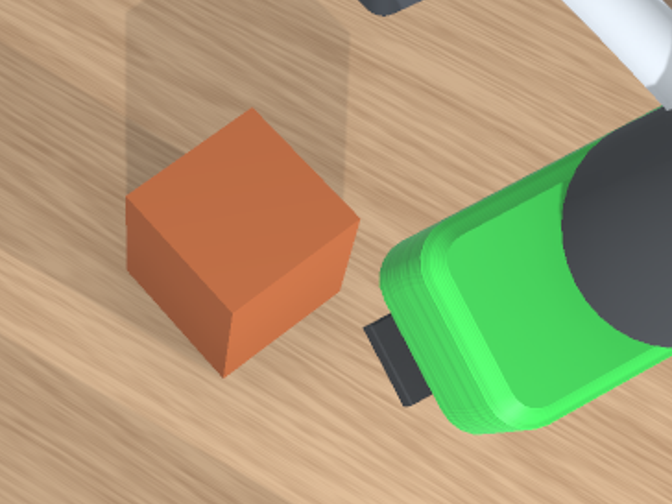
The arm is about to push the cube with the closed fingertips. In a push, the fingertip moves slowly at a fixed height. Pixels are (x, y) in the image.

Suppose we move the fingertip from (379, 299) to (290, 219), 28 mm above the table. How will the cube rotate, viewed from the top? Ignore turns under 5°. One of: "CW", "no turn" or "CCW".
CCW
